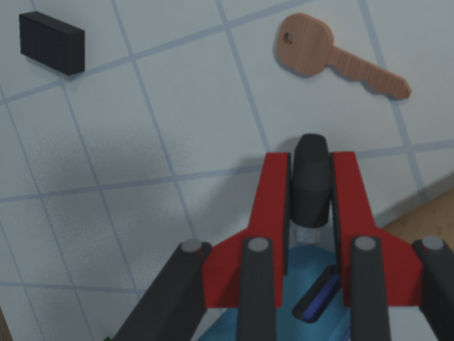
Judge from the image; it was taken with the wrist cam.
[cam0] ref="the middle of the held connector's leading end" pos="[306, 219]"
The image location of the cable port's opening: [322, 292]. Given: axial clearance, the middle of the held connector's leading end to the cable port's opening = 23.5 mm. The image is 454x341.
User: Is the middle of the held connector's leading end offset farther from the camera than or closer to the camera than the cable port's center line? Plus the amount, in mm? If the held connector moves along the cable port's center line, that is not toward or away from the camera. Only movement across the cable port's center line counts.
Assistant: 3.3 mm farther
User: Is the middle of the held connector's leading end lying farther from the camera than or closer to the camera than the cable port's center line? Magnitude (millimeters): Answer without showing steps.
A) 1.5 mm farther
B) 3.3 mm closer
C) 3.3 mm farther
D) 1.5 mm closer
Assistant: C
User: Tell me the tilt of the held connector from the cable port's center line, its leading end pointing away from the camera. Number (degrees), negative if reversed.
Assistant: -4
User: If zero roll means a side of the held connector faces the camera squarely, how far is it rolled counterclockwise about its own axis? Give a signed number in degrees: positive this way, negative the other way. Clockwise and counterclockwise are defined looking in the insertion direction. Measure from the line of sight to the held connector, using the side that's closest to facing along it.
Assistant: 3
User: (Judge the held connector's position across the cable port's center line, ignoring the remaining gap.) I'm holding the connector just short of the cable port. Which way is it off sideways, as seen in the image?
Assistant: Left.
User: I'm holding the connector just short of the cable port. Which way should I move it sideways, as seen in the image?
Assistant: Right.
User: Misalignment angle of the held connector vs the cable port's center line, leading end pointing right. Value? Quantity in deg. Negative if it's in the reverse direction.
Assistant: -4
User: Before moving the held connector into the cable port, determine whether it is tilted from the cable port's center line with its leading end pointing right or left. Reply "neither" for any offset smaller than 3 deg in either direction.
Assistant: left
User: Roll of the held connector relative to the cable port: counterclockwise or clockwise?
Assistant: counterclockwise
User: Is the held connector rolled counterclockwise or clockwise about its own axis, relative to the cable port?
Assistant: counterclockwise
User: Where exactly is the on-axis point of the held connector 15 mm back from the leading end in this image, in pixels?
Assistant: [311, 174]
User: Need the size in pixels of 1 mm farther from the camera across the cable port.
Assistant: 2.3
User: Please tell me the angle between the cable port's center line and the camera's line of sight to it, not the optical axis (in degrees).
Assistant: 49
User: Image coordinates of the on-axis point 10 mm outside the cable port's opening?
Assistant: [323, 265]
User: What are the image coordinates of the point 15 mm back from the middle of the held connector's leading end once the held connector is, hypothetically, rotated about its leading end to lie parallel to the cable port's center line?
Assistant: [308, 176]
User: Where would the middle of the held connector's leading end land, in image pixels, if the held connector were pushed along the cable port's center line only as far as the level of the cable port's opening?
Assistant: [305, 283]
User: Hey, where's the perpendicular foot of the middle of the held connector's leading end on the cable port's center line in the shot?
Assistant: [324, 227]
